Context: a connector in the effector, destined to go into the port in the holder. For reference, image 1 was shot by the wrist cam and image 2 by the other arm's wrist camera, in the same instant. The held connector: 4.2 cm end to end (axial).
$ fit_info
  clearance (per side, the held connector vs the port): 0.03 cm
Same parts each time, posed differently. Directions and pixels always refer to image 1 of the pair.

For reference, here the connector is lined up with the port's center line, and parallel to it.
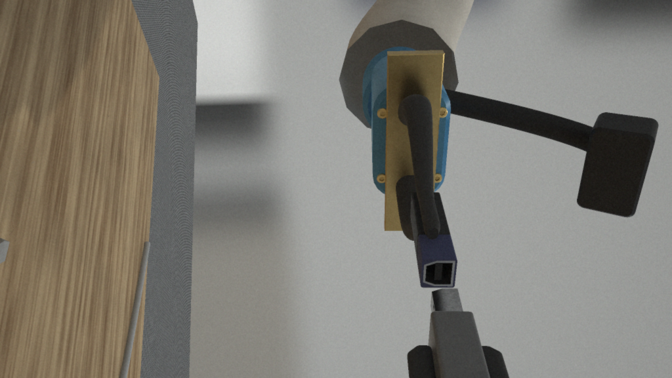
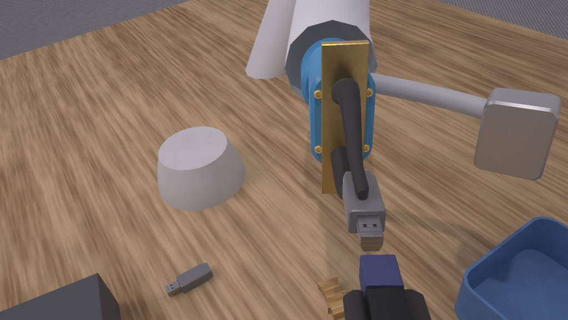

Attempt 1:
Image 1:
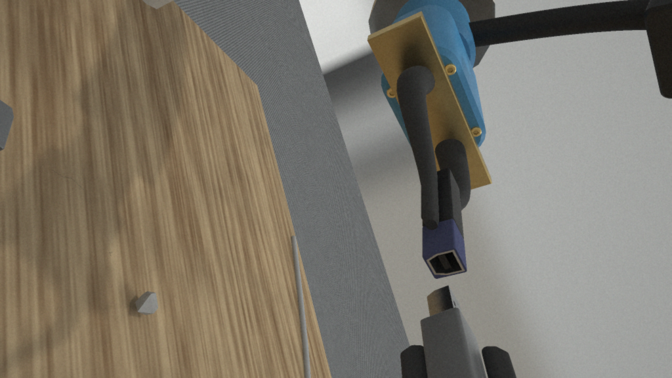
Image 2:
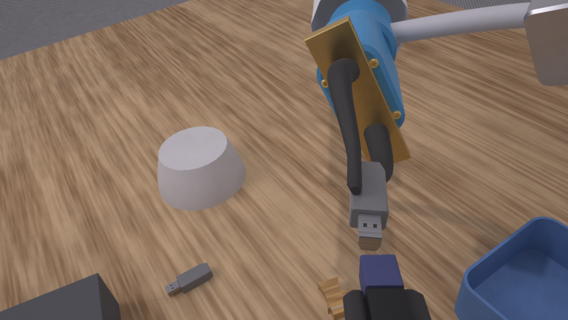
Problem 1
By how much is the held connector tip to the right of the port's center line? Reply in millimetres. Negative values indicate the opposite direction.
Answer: -1.3
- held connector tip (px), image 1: (442, 298)
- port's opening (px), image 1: (444, 263)
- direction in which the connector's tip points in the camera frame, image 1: [0.05, -0.50, 0.87]

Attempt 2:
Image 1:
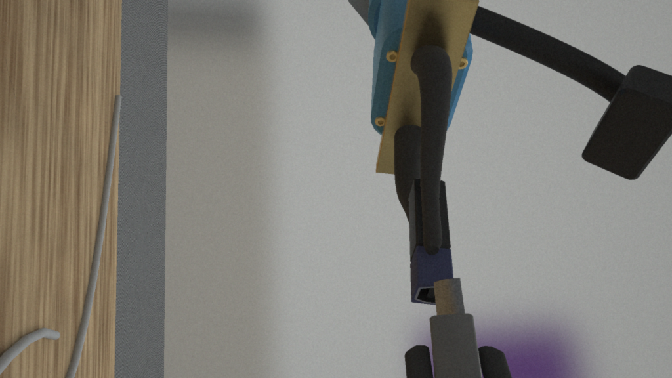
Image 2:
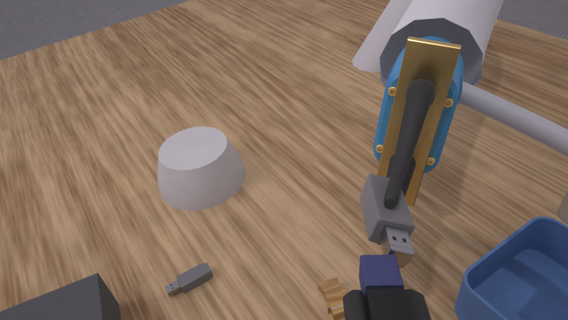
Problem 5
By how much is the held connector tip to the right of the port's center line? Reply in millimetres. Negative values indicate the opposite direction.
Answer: 4.5
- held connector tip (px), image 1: (447, 285)
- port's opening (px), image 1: (432, 295)
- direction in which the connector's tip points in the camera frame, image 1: [0.04, -0.76, 0.65]
